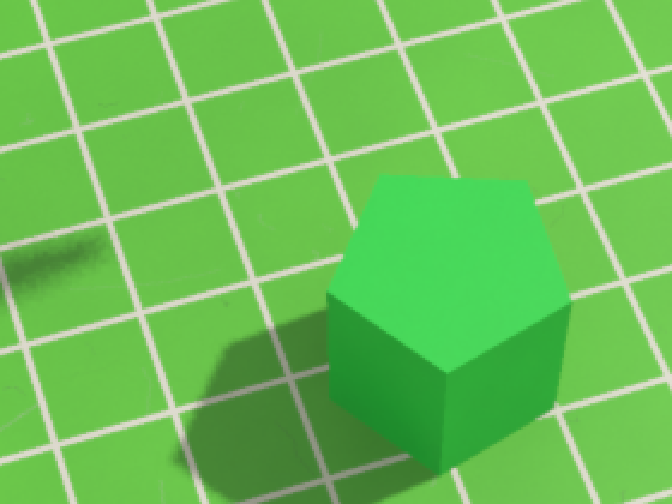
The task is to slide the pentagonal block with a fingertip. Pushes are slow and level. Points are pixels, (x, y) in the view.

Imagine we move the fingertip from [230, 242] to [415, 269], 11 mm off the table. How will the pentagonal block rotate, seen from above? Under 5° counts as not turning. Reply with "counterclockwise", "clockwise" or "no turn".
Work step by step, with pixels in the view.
In the view, it goes mostly right.
The center of mass is at [446, 319]. Projected to the push's height, it's at [445, 336].
The push's line passes above the center of mass.
Pushing right, above the center of mass, turns it clockwise.
Answer: clockwise
